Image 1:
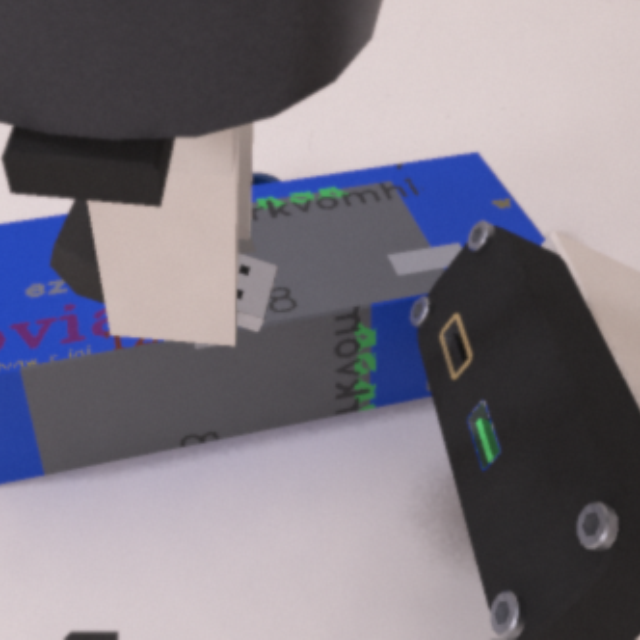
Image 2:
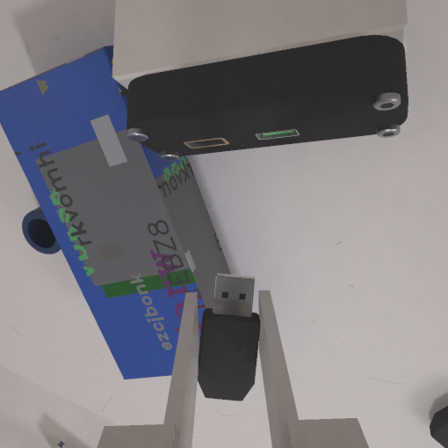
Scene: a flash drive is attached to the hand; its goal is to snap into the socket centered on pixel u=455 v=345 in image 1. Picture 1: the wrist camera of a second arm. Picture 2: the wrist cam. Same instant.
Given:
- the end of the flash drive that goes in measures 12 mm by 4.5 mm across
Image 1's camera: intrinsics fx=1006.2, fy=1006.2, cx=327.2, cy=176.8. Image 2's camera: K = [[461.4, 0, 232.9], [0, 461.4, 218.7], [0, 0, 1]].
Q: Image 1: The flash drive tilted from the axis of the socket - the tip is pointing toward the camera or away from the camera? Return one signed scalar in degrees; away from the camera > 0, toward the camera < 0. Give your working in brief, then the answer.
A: If it were straight, the flash drive would be seen about 70° from end-on
It's seen about 84° from end-on
Its rear end leans 84 - 70 = 14° away from the camera, so its tip points toward the camera
Answer: -14
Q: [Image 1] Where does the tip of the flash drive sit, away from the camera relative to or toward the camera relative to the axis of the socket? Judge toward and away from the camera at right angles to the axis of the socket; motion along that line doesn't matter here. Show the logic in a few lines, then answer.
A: Image 1: tip at (268, 298), socket at (455, 345)
Image 2: tip at (235, 276), socket at (206, 143)
Let g be the gap along the axis, d the offset away from image 1's camera, and s the offset downward in image 1
s ≈ 5.1 mm
In image 1 it looks 33.4 mm out along the axis: 0.86 g + 0.51 d - 0.01 s = 33.4
In image 2 it looks 9.4 mm across the axis (right is positive): -0.56 d + 0.83 s = 9.4
Solving: g = 44.4 mm, d = -9.2 mm
Answer: toward
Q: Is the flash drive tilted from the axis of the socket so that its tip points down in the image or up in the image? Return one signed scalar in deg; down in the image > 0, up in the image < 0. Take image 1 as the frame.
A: -4
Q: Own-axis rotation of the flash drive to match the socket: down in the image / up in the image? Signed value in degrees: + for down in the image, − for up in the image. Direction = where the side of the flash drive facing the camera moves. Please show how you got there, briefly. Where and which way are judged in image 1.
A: Across its tip, its midline runs from (261, 326) to (275, 272)
Matched to the socket, that would run from (264, 318) to (271, 280)
So it's rolled about 20° down in the image
Answer: -20
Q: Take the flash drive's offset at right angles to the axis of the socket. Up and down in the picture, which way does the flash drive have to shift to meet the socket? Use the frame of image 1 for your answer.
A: Up
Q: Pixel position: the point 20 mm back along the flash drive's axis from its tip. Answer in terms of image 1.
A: (160, 263)
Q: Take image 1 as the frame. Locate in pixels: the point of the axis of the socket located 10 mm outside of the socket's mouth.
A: (414, 328)
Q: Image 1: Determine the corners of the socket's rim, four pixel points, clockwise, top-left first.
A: (455, 317), (469, 358), (455, 374), (442, 334)
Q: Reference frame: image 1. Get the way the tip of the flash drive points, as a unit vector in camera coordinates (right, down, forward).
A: [0.94, 0.33, 0.12]
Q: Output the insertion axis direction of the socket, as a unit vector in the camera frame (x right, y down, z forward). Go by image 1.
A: [0.85, 0.39, 0.34]
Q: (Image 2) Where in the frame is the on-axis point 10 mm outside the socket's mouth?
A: (206, 172)
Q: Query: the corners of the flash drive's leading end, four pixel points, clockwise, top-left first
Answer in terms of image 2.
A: (216, 272), (254, 276), (255, 279), (215, 275)
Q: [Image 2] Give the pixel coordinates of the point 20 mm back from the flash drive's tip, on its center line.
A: (229, 339)
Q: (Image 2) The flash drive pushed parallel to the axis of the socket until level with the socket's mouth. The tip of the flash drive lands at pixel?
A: (235, 138)
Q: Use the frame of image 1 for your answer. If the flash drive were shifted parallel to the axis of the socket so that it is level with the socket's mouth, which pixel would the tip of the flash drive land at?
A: (469, 379)
